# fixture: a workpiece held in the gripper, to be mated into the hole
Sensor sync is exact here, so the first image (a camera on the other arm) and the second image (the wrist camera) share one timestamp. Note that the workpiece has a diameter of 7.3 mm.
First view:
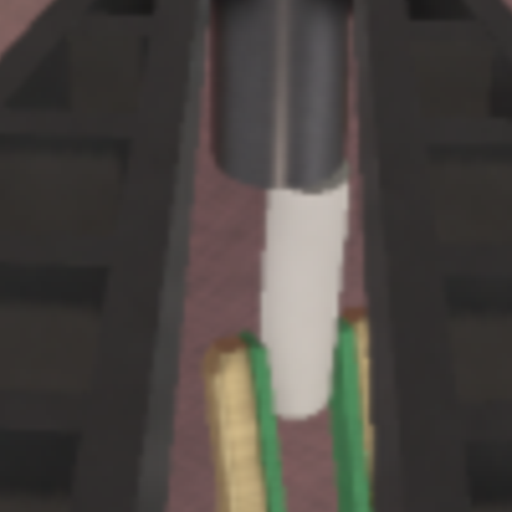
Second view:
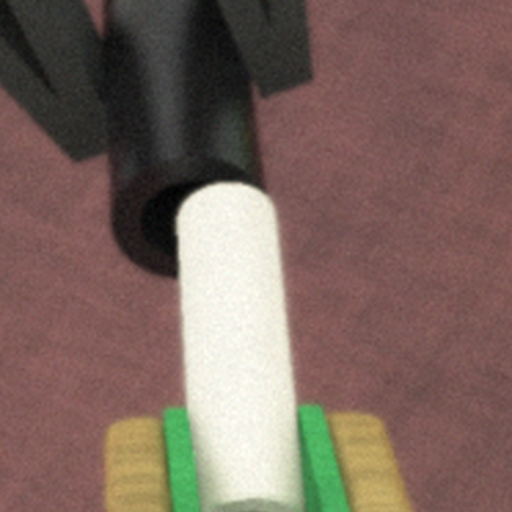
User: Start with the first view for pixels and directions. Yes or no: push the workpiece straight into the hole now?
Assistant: No. Swing the workpiece's rear end 2 degrees toward the camera, pivoting on its tip. Shift the workpiece 2.9 mm left. Then guide it straight in.

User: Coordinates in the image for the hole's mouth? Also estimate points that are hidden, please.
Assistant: x=278, y=150

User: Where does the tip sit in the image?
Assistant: x=310, y=168

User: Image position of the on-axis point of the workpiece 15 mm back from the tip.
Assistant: x=300, y=290

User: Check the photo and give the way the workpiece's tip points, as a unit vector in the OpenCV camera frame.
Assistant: [0.04, -0.89, -0.44]

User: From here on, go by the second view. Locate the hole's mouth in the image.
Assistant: x=190, y=220

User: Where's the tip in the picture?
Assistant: x=226, y=220

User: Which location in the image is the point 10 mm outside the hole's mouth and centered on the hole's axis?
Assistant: x=198, y=309

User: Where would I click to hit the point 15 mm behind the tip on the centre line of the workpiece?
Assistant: x=238, y=368

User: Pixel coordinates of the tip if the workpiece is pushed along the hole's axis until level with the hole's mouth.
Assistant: x=224, y=204

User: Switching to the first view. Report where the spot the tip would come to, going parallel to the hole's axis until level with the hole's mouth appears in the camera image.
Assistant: x=310, y=152
